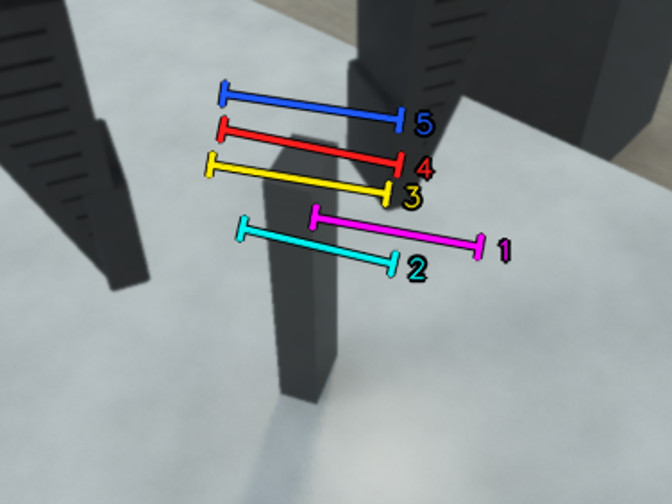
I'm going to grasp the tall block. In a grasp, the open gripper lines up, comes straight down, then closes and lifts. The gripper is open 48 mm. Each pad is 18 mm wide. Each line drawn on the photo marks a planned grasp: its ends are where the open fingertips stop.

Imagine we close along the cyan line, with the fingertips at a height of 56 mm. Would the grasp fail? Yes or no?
No
